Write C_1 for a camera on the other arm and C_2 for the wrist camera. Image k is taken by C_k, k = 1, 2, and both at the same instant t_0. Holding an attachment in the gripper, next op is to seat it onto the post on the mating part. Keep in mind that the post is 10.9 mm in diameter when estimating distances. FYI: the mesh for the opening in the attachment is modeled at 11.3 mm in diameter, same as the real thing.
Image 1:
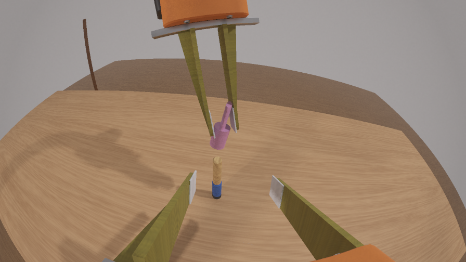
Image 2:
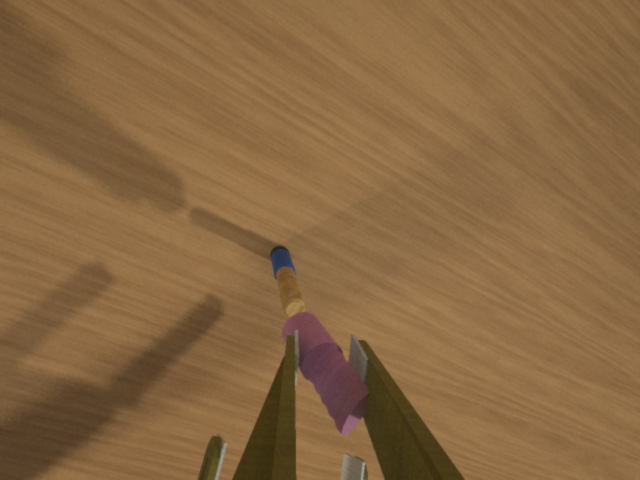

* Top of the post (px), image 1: [217, 159]
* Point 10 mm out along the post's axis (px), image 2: [297, 320]
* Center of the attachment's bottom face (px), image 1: [217, 144]
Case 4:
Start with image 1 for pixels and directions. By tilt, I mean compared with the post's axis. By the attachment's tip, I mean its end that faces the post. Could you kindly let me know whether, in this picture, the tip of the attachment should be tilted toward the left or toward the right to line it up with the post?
The tip should be tilted toward the right.
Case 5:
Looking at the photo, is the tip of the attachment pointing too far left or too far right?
It's pointing too far left.
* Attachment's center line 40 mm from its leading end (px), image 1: [226, 112]
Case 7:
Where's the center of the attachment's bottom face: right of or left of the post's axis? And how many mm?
Left, 0.8 mm
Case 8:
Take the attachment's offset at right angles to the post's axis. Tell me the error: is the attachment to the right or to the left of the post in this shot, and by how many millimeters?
To the left, 0.8 millimeters
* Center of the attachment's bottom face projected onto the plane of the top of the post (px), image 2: [294, 306]
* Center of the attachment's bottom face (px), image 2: [300, 329]
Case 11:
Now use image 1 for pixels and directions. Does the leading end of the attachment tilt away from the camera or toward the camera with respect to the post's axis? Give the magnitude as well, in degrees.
Toward, 2°
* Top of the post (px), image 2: [294, 309]
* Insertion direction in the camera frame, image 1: [-0.08, 0.79, 0.60]
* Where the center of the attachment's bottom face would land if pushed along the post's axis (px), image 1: [216, 158]
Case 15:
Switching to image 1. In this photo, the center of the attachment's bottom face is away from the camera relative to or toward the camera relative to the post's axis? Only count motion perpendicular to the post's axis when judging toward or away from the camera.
Away
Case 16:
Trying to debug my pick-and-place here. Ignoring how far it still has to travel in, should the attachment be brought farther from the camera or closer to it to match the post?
Closer
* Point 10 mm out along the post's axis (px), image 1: [217, 153]
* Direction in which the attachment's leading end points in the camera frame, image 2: [-0.39, -0.29, 0.87]
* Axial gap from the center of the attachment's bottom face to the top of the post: 21.0 mm
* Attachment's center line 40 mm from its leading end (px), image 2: [343, 393]
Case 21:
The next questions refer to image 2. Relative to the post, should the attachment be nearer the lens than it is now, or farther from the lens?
Farther
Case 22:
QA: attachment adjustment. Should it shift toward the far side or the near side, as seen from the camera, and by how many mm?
Far side, 1.8 mm
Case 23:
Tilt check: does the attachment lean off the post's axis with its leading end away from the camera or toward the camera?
Toward
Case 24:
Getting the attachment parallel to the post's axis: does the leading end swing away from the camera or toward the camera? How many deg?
Away, 4°
